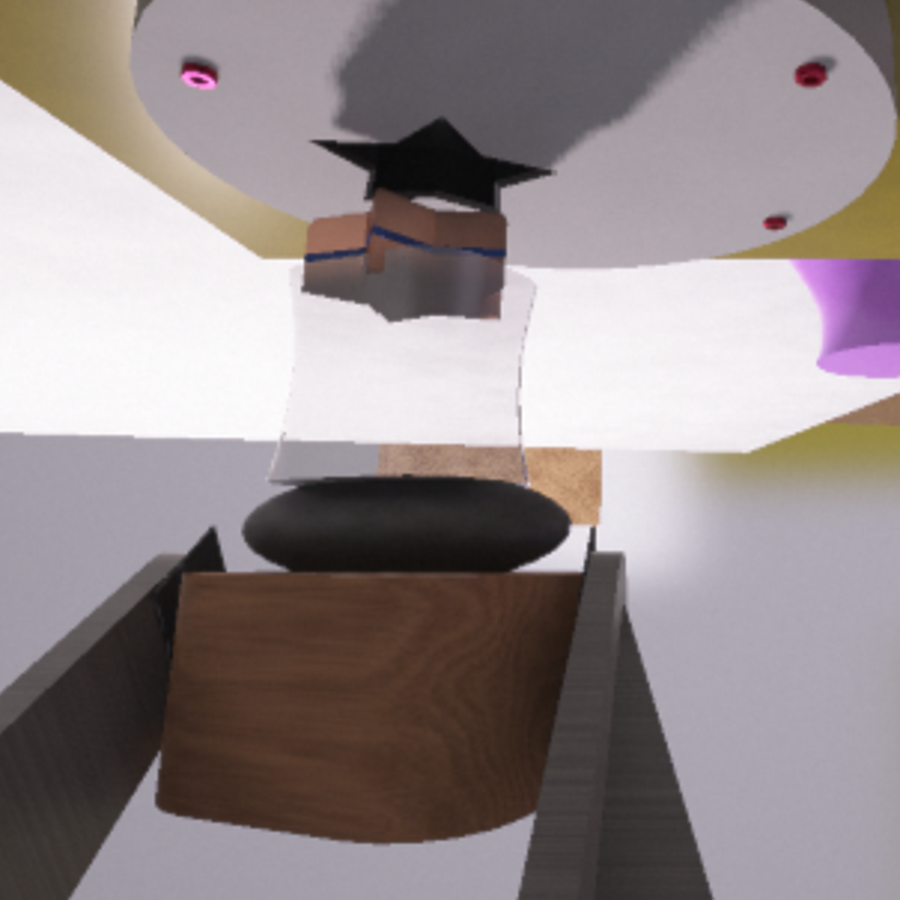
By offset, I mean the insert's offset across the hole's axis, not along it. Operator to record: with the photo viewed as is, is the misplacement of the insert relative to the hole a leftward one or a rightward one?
Leftward
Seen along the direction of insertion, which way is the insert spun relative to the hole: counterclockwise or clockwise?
It's spun counterclockwise.
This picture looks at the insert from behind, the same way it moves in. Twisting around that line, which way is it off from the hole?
Counterclockwise.
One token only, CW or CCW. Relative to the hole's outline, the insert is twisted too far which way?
CCW
